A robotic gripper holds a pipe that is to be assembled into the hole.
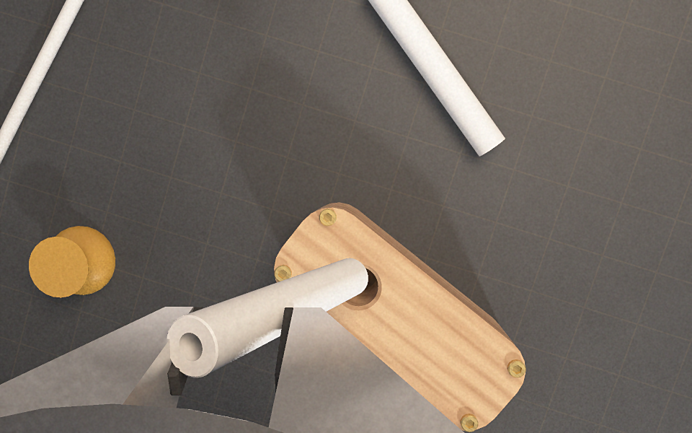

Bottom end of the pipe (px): (350, 276)
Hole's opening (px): (357, 287)
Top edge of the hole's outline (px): (358, 267)
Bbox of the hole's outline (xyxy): [337, 267, 378, 307]
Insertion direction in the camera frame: [0.06, -0.08, 1.00]
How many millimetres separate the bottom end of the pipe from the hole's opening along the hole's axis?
Can't tell exactly from nearly end-on: roughly 17 to 36 mm. A look from the side would help.
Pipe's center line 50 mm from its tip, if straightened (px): (336, 325)
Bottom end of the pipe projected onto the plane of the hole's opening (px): (353, 265)
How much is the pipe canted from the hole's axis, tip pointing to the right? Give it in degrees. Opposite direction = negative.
19.6
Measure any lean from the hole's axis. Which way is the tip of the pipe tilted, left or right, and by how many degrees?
Right, 19.6 degrees
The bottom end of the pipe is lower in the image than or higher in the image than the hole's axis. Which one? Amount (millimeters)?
Higher, 7.0 mm
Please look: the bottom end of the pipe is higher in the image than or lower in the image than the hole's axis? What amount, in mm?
Higher, 7.0 mm
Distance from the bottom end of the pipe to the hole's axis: 7.2 mm
